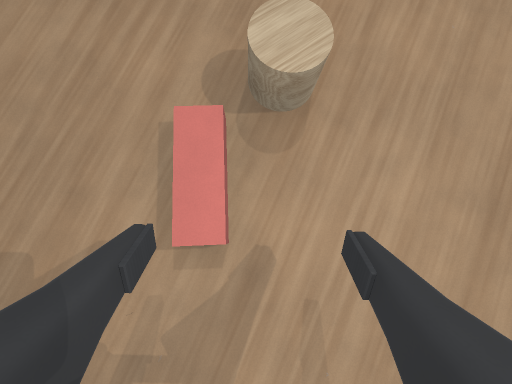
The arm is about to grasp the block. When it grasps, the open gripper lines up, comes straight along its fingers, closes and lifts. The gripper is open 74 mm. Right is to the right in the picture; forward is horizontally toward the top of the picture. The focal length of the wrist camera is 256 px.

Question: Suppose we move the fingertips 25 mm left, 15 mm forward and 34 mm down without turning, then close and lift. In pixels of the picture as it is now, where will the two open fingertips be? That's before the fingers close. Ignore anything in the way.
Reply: (132, 206) and (271, 211)

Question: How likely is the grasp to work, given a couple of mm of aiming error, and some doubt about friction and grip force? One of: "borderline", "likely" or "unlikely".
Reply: likely

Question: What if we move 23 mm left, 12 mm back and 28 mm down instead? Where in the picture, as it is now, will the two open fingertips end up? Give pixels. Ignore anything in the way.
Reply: (127, 260) and (278, 264)

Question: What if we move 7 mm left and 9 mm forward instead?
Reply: (138, 212) and (324, 218)
